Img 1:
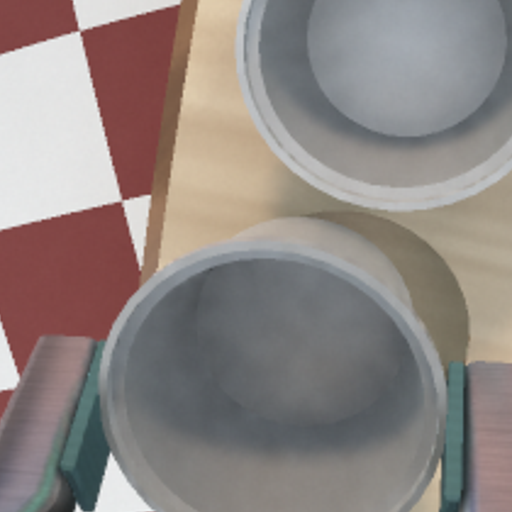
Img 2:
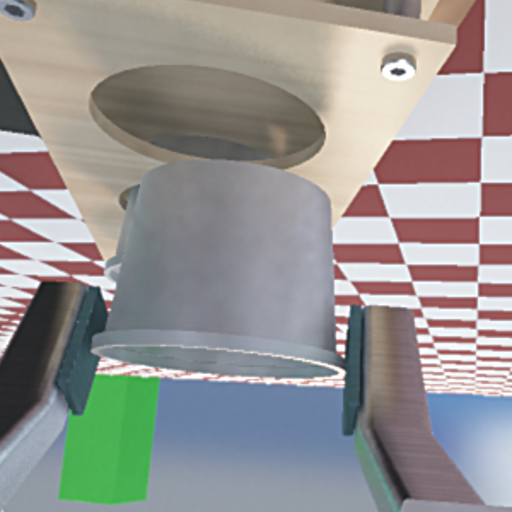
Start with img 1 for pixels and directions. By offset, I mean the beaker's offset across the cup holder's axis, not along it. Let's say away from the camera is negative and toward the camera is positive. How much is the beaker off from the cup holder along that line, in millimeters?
+3.0 mm
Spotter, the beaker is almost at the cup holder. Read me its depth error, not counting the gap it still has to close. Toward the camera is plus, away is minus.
+3.0 mm
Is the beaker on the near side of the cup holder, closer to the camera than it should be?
Yes
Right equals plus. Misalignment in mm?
-5.9 mm
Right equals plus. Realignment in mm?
5.9 mm
